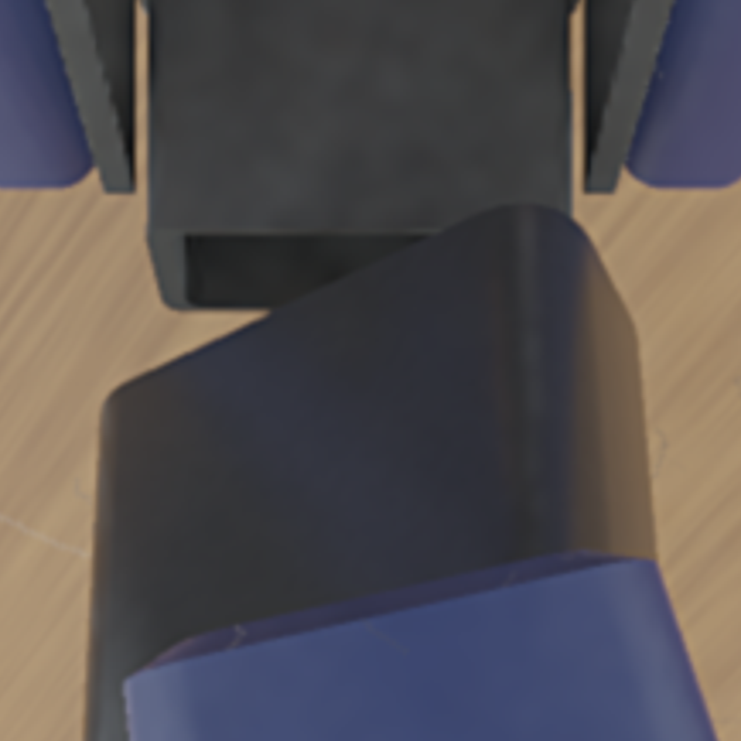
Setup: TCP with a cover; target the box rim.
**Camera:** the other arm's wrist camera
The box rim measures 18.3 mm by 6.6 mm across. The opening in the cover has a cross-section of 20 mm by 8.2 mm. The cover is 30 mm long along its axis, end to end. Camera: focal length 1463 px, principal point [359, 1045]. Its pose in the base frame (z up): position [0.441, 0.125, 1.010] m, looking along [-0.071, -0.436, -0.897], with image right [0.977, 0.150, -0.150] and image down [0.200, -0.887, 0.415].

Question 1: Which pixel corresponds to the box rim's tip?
[359, 272]

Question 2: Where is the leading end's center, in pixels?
[360, 385]

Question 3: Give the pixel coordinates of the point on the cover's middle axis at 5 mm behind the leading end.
[361, 482]

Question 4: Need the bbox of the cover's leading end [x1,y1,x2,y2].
[68, 168, 659, 543]

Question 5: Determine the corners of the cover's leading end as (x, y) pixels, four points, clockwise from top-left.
[68, 402], [558, 168], [659, 368], [216, 543]

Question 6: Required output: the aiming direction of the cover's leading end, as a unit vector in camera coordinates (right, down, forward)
[-0.01, -0.95, 0.31]

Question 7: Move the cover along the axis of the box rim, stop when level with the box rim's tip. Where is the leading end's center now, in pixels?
[360, 246]

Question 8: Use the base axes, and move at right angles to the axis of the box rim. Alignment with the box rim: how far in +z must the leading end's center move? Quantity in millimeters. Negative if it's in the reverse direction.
-2

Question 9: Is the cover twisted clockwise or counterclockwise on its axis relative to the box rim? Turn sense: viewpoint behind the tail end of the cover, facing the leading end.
Counterclockwise

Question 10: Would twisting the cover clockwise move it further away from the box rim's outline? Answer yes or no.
No

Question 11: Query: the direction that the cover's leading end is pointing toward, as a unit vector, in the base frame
[-0.22, 0.71, -0.67]

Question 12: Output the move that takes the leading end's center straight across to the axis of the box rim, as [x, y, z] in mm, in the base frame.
[-0.2, -0.9, -1.7]

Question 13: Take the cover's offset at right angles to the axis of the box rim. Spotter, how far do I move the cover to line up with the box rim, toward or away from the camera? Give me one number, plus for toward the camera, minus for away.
-2 mm

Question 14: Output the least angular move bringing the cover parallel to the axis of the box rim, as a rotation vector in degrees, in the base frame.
[16, 2, -3]

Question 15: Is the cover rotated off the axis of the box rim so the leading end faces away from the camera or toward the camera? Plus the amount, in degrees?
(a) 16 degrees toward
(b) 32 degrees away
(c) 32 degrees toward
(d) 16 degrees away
d

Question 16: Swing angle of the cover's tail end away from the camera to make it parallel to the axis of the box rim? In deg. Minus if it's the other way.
16

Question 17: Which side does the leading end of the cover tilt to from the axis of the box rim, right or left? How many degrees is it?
Left, 1 degree
